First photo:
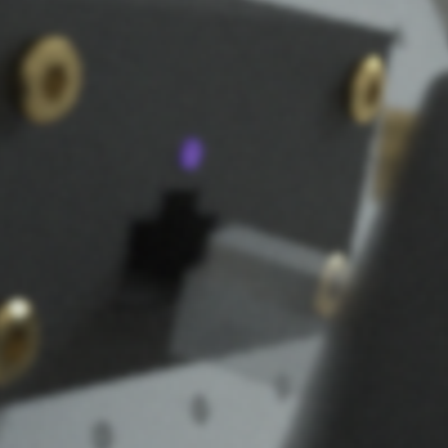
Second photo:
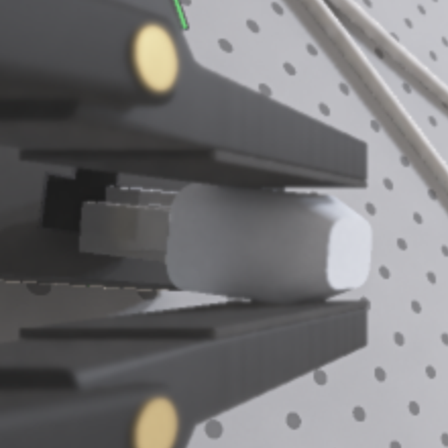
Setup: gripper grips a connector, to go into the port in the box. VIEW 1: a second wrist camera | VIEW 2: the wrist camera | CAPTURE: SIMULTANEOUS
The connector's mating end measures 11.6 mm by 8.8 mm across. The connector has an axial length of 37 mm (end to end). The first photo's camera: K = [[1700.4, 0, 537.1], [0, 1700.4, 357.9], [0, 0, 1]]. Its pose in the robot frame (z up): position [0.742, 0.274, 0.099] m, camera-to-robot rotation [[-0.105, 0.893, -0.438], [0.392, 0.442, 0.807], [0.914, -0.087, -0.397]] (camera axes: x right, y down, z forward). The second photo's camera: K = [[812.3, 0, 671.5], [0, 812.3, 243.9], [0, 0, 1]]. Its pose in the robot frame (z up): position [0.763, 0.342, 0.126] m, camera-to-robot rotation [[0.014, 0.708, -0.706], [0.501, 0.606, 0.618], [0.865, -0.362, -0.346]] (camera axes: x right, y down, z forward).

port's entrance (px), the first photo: [169, 258]
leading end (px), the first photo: [207, 293]
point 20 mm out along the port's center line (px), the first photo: [388, 327]
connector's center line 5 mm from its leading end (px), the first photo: [264, 313]
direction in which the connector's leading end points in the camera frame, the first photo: [-0.94, -0.32, 0.15]
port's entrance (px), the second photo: [92, 207]
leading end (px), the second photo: [118, 226]
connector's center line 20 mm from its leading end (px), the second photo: [238, 240]
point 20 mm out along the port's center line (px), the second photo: [189, 204]
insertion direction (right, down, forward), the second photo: [-0.91, 0.00, 0.41]
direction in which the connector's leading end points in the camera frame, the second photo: [-0.97, -0.10, 0.24]
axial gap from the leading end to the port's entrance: 3 mm
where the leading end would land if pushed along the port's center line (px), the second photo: [106, 226]
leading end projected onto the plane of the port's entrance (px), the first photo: [180, 284]
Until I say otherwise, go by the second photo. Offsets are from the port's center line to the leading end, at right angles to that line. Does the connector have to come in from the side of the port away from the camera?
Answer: Yes
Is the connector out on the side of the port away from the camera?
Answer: Yes
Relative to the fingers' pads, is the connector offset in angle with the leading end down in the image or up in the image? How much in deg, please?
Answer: 5.6° up
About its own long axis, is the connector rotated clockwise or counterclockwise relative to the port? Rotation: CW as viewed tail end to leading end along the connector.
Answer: counterclockwise
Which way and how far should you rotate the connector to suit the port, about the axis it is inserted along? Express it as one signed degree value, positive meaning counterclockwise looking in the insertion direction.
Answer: -6.4°
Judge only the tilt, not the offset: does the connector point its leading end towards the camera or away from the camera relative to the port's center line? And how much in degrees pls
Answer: 9.9° towards
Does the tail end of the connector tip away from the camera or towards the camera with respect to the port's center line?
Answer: away
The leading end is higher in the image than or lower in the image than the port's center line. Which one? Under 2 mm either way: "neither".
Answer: lower
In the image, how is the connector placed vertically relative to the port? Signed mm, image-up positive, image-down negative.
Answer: -3 mm
